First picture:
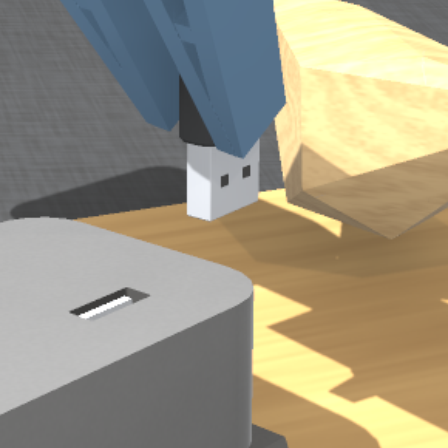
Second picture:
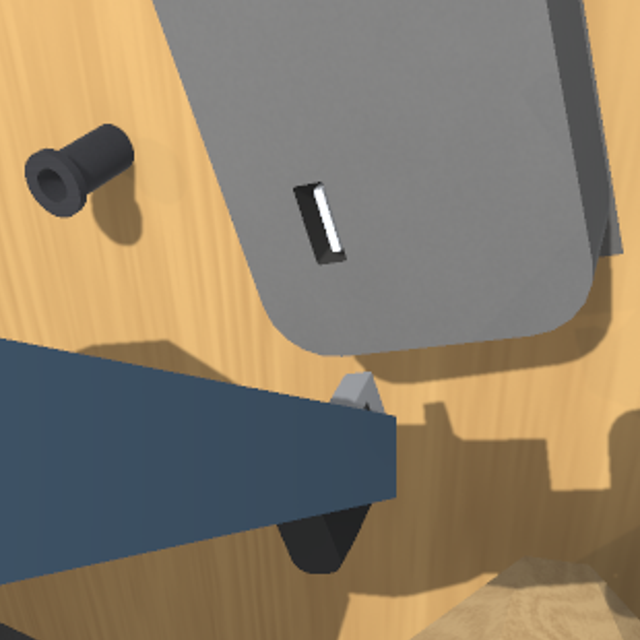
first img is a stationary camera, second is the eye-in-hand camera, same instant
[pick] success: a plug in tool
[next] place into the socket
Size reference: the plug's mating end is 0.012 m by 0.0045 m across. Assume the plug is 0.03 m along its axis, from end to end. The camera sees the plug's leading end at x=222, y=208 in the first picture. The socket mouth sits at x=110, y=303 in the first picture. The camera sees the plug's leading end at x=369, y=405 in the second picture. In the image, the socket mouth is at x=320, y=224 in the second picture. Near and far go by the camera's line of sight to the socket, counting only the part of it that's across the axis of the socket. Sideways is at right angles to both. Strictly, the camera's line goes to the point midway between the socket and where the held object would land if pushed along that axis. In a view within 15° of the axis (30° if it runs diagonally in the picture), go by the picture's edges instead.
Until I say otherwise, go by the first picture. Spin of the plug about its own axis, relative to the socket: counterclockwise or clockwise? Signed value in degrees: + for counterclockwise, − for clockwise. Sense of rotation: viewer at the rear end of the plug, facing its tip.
2

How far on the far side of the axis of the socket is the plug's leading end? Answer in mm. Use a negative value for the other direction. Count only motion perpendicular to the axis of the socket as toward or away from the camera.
21.7

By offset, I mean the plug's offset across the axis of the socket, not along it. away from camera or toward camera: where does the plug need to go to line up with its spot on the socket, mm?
toward camera, 21.7 mm
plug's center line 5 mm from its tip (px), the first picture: x=223, y=177
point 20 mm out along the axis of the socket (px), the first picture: x=107, y=170
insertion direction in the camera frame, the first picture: [0.07, 0.94, 0.34]
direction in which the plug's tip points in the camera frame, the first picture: [0.07, 0.93, 0.35]
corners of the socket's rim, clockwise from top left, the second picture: x=292, y=187, x=322, y=181, x=347, y=260, x=317, y=265
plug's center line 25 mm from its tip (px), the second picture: x=316, y=508
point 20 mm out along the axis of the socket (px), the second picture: x=271, y=288
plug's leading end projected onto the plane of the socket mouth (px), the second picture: x=381, y=382
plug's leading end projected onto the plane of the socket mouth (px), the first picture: x=222, y=248

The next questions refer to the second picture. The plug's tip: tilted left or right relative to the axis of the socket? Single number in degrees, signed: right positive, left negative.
0

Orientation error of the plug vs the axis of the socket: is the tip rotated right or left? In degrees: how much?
0 deg
